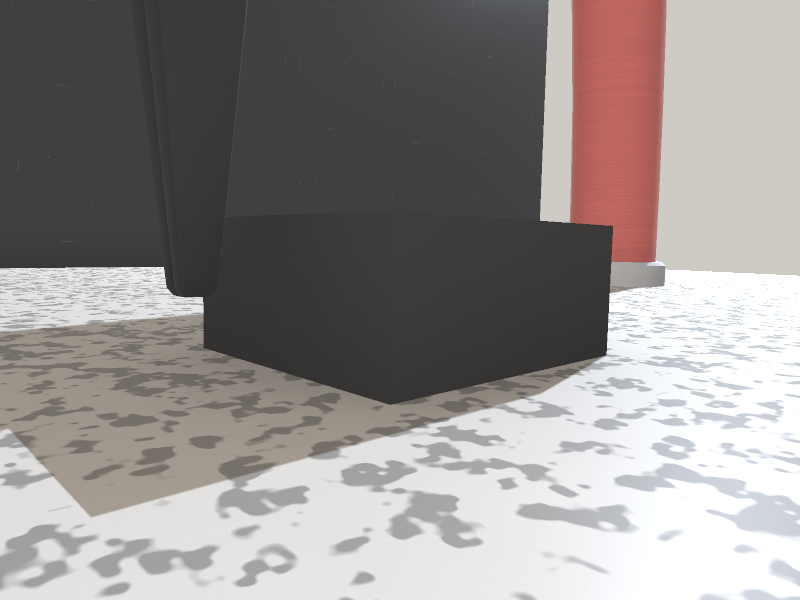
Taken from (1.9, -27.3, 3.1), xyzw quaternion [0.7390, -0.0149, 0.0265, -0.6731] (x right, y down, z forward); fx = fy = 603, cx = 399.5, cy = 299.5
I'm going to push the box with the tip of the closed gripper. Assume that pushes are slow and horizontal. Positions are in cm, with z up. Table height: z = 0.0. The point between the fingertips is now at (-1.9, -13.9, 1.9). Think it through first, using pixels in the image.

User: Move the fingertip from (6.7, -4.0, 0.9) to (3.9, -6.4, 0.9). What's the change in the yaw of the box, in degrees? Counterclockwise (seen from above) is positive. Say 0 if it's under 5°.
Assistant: Center of mass: (406, 287)
Path: (487, 302) to (423, 307)
Looking along the push, its line passes 2.2 cm right of the center of mass.
Pushing on the right turns it counterclockwise.
Answer: 8
